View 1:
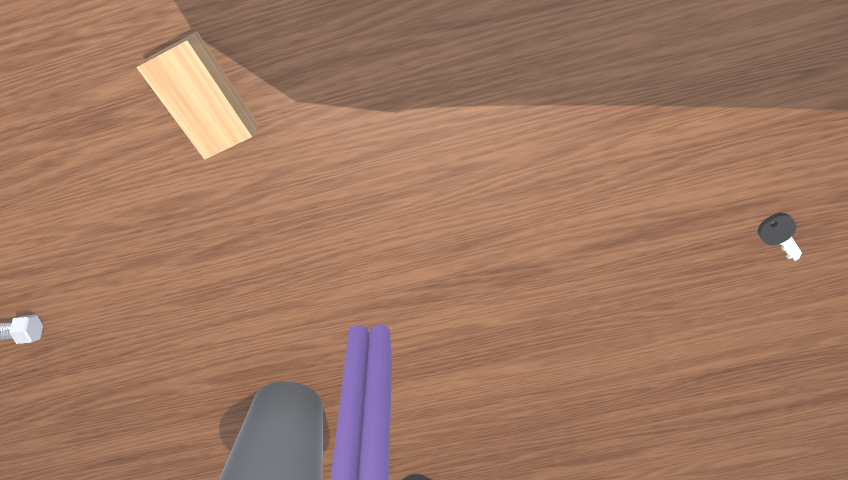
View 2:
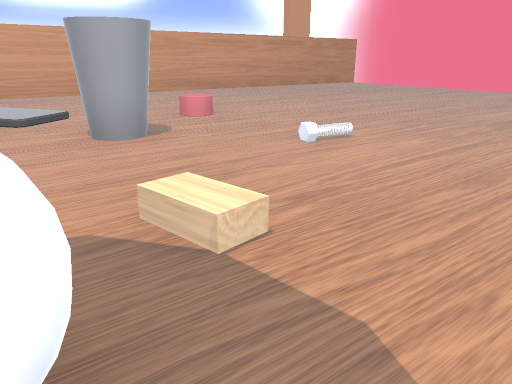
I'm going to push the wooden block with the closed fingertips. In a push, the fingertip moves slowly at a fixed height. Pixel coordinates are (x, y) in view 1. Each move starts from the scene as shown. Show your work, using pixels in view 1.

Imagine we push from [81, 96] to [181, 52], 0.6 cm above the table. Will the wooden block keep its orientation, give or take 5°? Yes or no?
Center of mass: [200, 97]
Looking along the push, its line passes 2.2 cm left of the center of mass.
Pushing on the left turns it clockwise.
Answer: No

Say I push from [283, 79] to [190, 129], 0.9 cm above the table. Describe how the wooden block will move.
Center of mass: [200, 97]
Looking along the push, its line passes 1.0 cm left of the center of mass.
Pushing on the left turns it clockwise.
Answer: It slides, and turns clockwise by about 55° (seen from above).
